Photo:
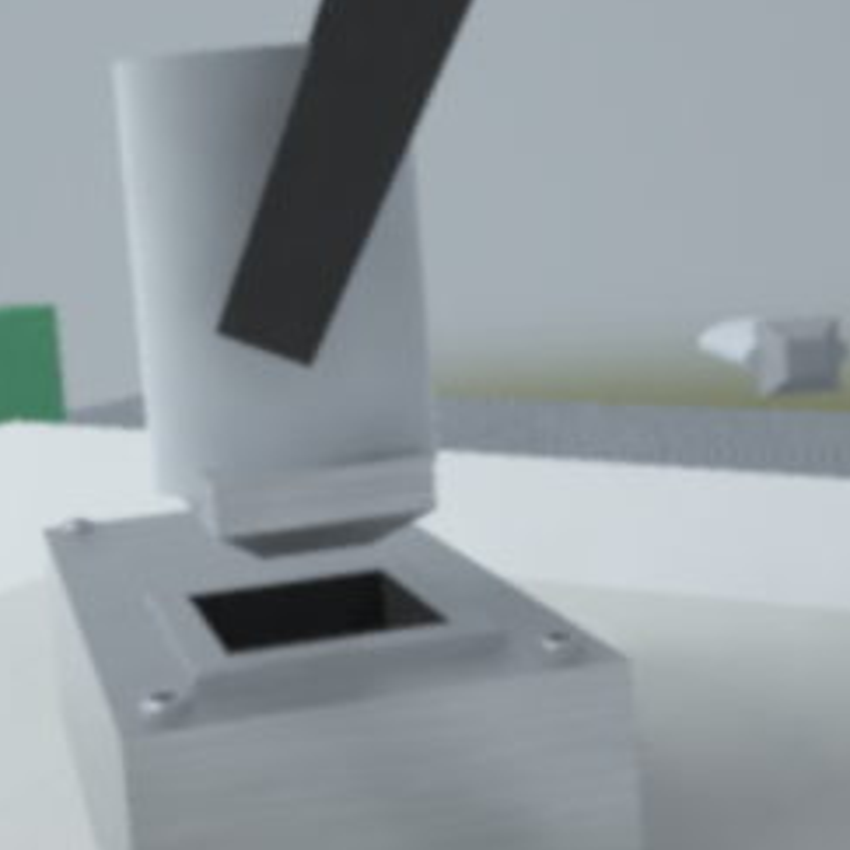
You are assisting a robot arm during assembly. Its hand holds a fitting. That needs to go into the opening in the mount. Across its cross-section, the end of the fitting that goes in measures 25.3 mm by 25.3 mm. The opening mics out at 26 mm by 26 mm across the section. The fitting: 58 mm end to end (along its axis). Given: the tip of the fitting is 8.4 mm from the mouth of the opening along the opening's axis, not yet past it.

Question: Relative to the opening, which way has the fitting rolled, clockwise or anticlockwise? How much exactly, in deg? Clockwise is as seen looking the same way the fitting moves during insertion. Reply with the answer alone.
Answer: 0°
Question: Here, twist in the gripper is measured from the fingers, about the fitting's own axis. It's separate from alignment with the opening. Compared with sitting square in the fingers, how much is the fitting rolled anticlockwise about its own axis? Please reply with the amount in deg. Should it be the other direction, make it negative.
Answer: 12
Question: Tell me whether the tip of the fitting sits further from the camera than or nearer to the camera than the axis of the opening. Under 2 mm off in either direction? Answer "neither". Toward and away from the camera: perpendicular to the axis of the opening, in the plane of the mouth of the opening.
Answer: neither
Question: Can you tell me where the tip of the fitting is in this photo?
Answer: (303, 540)
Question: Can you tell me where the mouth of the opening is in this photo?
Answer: (311, 608)
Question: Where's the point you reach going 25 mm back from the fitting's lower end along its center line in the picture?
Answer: (285, 332)
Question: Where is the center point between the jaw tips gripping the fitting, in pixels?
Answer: (260, 340)
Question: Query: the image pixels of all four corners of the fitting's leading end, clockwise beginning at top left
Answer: (239, 535), (339, 522), (371, 544), (263, 559)
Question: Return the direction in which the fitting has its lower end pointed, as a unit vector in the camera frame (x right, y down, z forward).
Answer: [0.09, 0.99, 0.09]
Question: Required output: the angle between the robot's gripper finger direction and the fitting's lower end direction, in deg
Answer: 25
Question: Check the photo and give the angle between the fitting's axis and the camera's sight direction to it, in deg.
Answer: 76
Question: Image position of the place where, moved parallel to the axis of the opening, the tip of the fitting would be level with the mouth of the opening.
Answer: (308, 608)
